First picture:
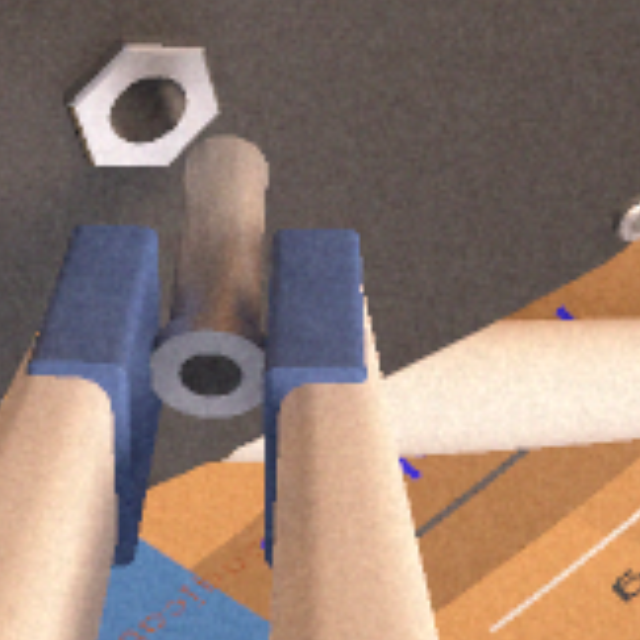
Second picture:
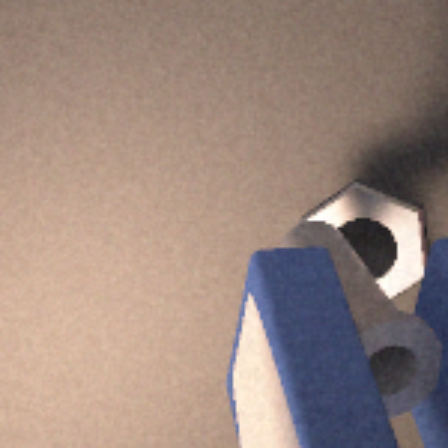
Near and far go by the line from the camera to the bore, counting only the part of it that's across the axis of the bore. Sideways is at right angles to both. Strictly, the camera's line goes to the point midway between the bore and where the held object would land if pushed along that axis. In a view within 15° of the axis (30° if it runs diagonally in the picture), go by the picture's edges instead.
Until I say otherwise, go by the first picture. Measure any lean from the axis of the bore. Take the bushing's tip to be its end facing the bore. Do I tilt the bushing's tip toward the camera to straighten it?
Yes.
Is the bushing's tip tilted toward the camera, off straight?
No.
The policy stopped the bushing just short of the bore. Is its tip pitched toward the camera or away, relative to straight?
Its tip is pitched away from the camera.
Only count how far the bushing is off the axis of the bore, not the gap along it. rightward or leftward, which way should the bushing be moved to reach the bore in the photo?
leftward
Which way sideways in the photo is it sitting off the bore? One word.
right
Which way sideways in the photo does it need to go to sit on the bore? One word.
left
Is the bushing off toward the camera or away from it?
away
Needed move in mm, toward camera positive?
4 mm
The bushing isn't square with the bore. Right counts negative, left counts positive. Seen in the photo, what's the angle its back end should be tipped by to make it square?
-22°
